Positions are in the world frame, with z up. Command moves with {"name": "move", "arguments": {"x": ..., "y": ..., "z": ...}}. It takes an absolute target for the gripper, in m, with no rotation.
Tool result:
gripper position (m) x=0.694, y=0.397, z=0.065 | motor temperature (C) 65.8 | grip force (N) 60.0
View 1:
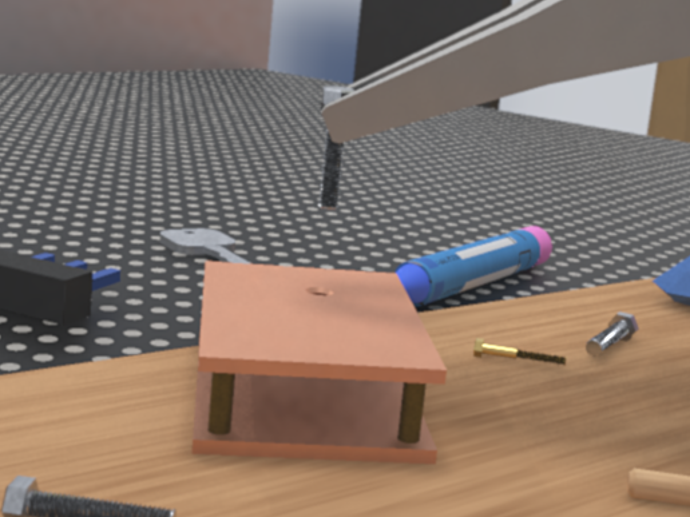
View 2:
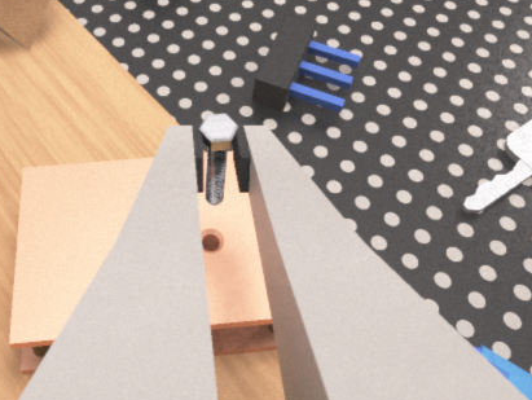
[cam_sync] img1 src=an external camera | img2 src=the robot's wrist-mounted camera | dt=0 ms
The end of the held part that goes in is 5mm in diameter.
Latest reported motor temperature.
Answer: 65.8 C

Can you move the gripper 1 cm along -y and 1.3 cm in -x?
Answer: {"name": "move", "arguments": {"x": 0.681, "y": 0.387, "z": 0.065}}
